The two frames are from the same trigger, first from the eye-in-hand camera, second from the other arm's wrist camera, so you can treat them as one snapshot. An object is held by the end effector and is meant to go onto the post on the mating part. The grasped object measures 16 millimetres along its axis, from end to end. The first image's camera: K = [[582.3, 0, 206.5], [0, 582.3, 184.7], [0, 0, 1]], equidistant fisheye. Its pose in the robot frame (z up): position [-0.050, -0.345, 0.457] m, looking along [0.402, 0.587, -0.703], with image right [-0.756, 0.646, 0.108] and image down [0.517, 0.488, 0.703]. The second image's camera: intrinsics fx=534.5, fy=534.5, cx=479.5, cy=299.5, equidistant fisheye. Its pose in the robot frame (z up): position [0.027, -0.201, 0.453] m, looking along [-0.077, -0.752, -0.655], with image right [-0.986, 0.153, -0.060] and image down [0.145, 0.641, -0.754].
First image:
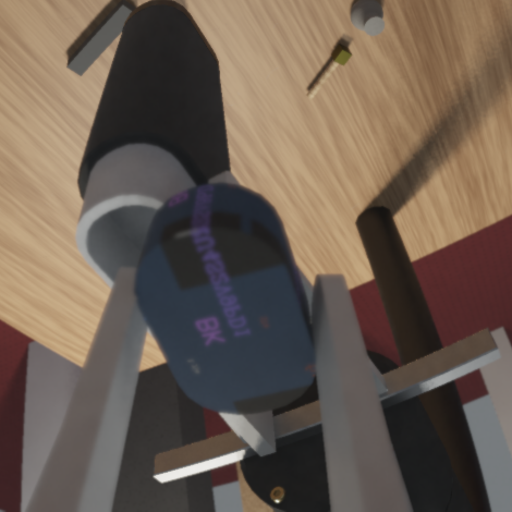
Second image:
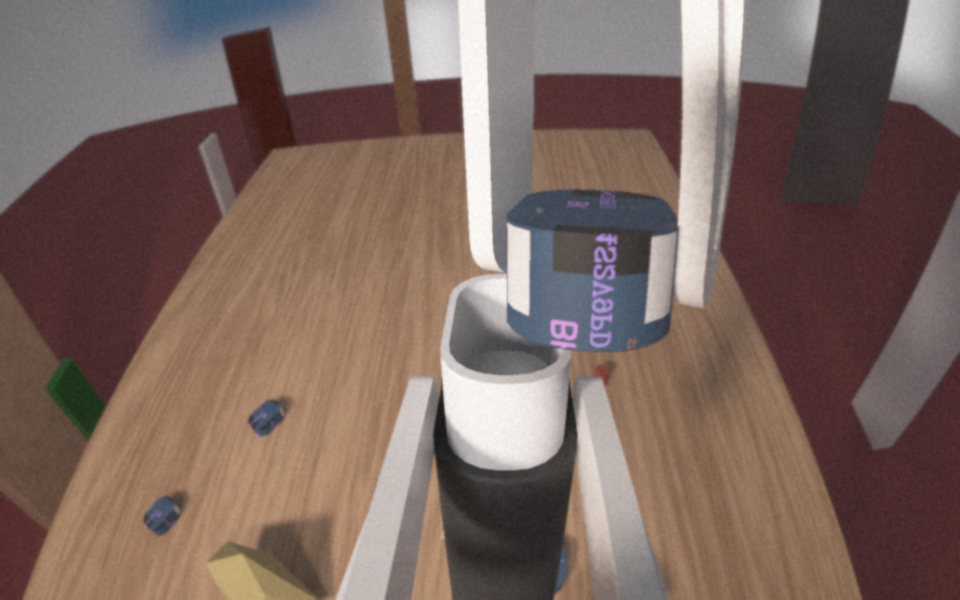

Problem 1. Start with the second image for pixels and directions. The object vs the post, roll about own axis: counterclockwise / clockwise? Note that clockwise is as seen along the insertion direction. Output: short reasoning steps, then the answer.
Across its leading end, its midline runs from [517, 296] to [665, 305]
Matched to the post, that would run from [516, 301] to [662, 300]
So it's rolled about 11° clockwise
Answer: clockwise

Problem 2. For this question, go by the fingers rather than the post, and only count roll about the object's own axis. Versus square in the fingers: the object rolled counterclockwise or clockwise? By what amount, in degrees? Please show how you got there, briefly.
Across its leading end, its midline runs from [517, 296] to [665, 305]
Square in the fingers, that would run from [525, 288] to [663, 314]
So it's rolled about 20° counterclockwise
Answer: counterclockwise, 20°

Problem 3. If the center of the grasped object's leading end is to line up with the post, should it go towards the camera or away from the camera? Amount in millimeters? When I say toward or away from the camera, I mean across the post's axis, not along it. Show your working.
The second image: leading end at [591, 300], post at [506, 319]
The first image: leading end at [231, 279], post at [155, 269]
Let g be the gap along the axis, d the offset away from the second image's camera, and s the offset to the right in the second image
s ≈ 15.1 mm
In the second image it looks 3.3 mm out along the axis: 0.86 g + 0.51 d - 0.05 s = 3.3
In the first image it looks 1.1 mm out along the axis: 0.67 g - 0.64 d - 0.39 s = 1.1
Solving: g = 6.9 mm, d = -3.7 mm
Answer: away, 3.7 mm

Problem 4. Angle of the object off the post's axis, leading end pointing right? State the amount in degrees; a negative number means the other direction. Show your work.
Leading end at [591, 300]
10 mm back along its center line: [593, 244]
If it were straight, that would be at [595, 247]
The difference has a component of 1.1 px left
At about 5.95 px/mm, that's 1.1 / 5.95 = 0.2 mm
Its tail end leans asin(0.2 / 10) = 1° that way, so its leading end points right
Answer: 1

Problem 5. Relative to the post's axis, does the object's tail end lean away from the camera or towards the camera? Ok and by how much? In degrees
away, 9°

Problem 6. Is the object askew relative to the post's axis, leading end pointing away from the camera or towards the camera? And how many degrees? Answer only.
towards, 9°

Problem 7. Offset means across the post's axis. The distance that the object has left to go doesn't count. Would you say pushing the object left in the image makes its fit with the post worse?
No

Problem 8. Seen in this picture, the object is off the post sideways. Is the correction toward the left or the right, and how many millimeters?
Toward the left, 15.1 mm
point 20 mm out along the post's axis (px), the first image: [151, 341]
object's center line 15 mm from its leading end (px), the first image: [229, 328]
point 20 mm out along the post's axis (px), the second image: [506, 218]
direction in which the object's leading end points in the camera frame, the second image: [0.02, 0.94, 0.34]
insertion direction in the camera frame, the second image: [0.02, 0.88, 0.48]
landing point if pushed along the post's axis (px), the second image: [588, 334]
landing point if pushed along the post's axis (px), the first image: [229, 256]
